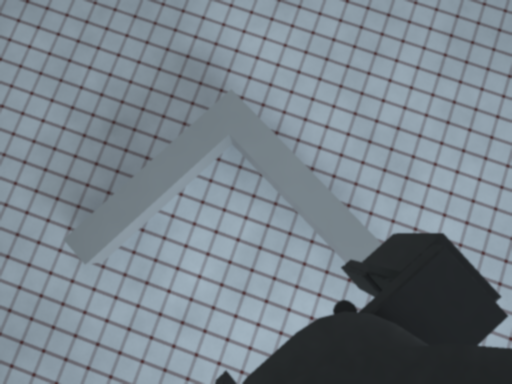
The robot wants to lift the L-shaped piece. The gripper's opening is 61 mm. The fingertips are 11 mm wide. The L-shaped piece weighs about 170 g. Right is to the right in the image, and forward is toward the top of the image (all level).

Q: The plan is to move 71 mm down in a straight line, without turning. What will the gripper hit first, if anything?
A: Nothing
